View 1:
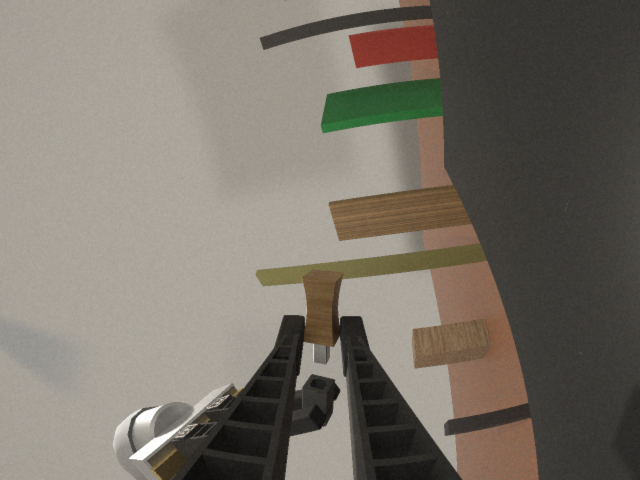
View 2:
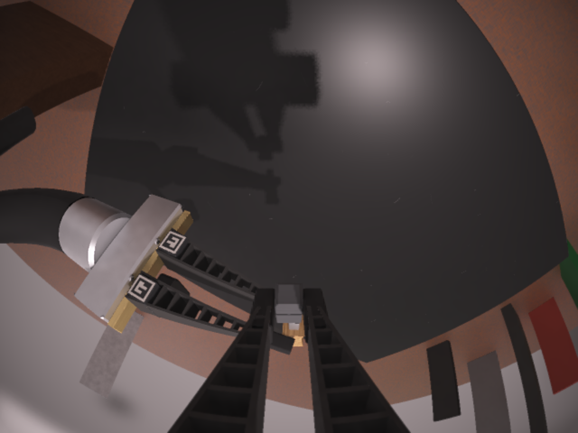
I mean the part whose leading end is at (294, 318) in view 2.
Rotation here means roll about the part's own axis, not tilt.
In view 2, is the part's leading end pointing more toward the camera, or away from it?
toward
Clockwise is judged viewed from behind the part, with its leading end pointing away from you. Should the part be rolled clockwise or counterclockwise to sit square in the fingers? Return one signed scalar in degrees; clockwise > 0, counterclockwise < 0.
-16.6
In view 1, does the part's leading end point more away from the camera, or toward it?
away
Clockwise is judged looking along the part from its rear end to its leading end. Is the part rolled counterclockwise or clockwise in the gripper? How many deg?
clockwise, 16.6 deg
